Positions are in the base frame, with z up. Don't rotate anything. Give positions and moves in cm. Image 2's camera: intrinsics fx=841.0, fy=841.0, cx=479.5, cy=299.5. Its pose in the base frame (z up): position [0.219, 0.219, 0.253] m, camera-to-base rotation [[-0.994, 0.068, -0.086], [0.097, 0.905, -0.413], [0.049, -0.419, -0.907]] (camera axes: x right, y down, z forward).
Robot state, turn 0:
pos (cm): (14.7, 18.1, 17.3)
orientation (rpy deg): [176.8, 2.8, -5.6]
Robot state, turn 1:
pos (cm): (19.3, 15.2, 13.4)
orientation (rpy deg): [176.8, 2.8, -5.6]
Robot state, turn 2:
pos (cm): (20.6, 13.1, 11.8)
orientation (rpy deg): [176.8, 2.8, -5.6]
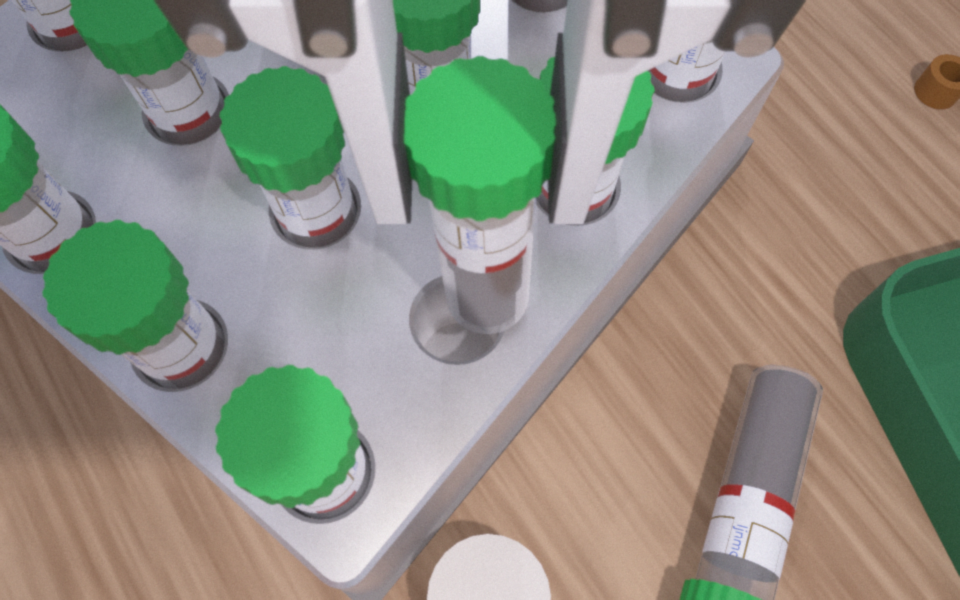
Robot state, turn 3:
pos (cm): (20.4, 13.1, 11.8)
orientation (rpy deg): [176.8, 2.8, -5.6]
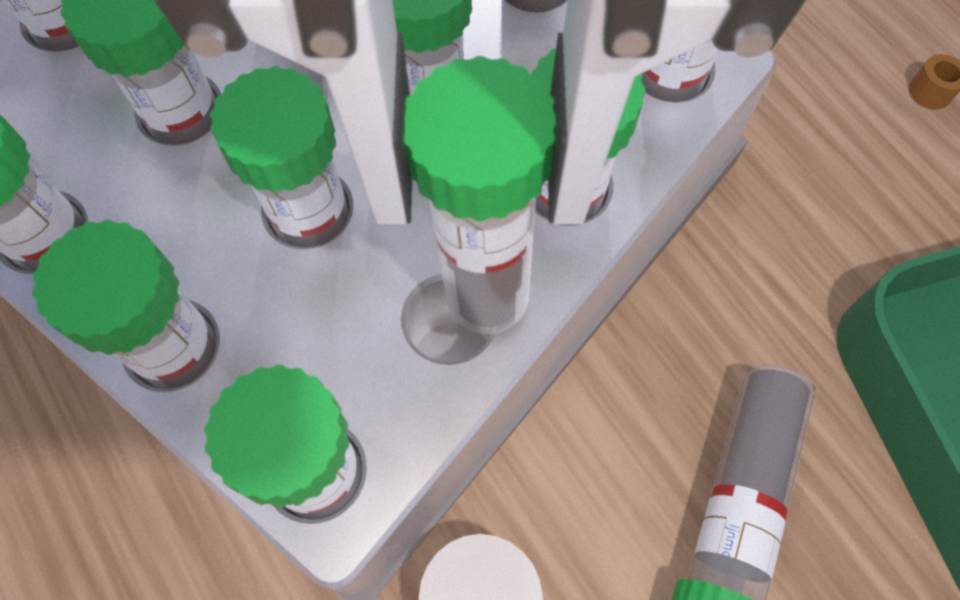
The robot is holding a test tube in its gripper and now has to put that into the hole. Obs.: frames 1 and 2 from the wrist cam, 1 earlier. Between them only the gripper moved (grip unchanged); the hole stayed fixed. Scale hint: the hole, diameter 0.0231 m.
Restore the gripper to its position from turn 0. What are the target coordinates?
(14.7, 18.1, 17.3)
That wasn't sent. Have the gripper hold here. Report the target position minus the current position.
(0.0, 0.0, 0.0)
